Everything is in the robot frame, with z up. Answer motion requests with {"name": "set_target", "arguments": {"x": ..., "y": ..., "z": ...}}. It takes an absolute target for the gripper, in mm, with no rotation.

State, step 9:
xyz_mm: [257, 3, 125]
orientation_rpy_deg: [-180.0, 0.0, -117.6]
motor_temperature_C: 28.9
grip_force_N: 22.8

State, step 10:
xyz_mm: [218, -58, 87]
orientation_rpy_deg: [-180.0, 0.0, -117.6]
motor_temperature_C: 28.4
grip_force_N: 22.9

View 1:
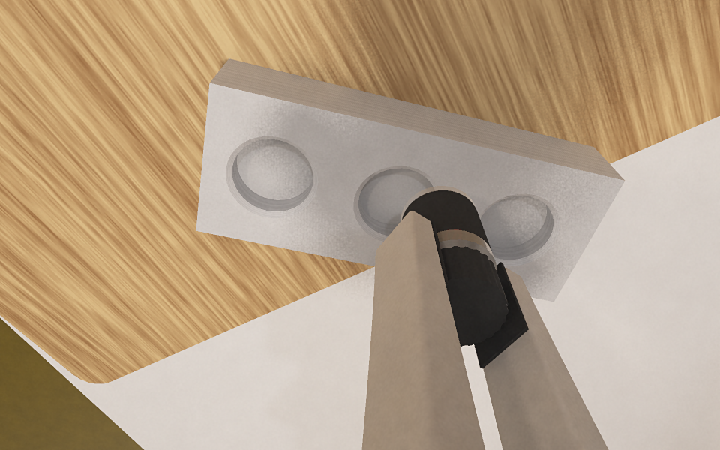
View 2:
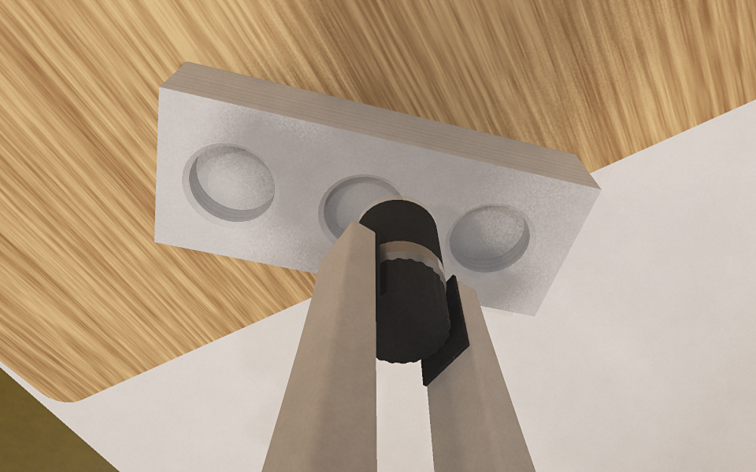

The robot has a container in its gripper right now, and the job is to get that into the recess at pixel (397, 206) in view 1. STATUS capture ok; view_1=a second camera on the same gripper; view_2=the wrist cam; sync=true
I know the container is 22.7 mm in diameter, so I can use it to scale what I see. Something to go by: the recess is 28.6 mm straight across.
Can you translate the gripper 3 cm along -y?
{"name": "set_target", "arguments": {"x": 218, "y": -88, "z": 87}}

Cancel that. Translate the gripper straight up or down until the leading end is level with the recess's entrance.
{"name": "set_target", "arguments": {"x": 218, "y": -58, "z": 59}}

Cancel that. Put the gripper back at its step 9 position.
{"name": "set_target", "arguments": {"x": 257, "y": 3, "z": 125}}
